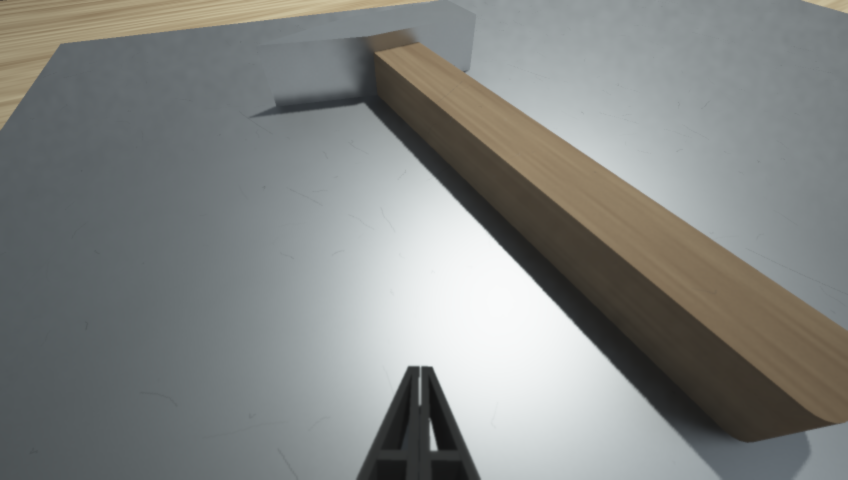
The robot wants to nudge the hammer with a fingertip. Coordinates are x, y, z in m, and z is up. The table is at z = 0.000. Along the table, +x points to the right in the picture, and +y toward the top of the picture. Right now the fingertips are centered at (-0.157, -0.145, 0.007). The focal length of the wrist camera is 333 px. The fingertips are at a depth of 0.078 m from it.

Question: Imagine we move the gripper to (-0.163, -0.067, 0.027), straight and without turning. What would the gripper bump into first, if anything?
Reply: Nothing

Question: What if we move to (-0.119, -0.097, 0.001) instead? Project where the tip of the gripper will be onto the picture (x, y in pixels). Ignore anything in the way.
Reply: (533, 243)
